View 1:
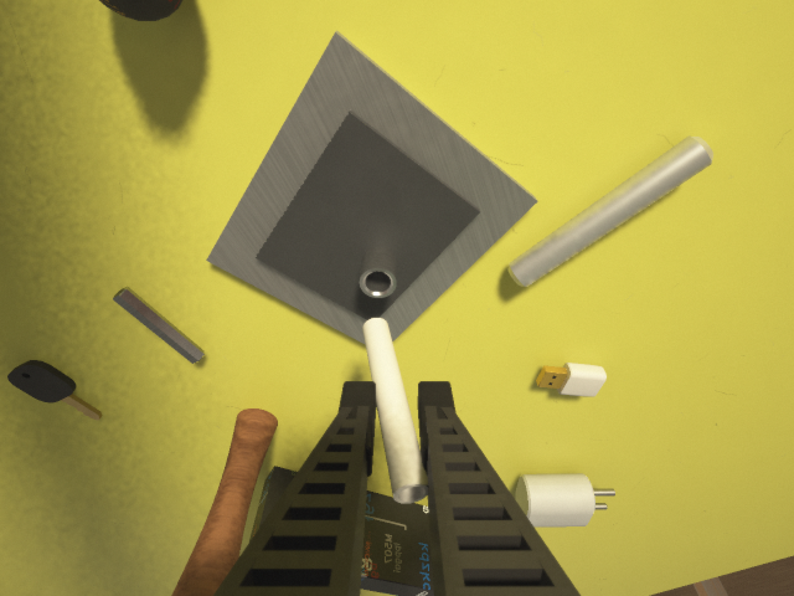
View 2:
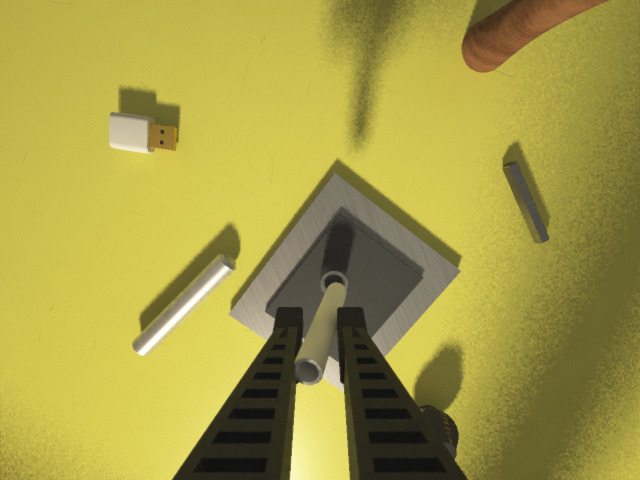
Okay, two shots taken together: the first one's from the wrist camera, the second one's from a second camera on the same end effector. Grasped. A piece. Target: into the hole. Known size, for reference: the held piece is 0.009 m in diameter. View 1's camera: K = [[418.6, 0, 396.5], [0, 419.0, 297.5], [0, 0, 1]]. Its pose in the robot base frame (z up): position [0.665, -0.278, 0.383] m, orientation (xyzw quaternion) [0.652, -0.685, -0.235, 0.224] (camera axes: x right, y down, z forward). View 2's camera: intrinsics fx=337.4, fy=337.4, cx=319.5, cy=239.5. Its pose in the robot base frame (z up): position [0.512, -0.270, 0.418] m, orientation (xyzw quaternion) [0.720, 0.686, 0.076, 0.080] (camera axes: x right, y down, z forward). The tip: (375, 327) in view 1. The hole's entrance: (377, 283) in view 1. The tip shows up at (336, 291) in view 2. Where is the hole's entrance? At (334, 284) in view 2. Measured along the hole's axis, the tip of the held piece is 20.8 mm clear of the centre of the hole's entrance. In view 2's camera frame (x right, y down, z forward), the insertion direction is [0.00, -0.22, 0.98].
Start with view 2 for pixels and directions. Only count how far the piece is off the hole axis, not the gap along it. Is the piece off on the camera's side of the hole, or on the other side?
the camera's side

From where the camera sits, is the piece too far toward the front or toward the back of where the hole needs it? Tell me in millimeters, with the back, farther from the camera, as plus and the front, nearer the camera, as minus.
-3.8 mm

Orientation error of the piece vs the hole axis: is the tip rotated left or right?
Right

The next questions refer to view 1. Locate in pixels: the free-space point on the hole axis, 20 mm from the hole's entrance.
(375, 317)

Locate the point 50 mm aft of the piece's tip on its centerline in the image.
(403, 455)

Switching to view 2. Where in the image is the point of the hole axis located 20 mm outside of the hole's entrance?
(335, 299)

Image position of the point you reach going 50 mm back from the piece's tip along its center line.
(314, 352)

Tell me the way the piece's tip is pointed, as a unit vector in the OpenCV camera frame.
[0.18, -0.22, 0.96]

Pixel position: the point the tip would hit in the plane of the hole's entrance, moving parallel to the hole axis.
(334, 276)

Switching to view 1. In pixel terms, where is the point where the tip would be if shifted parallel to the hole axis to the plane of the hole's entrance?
(377, 291)
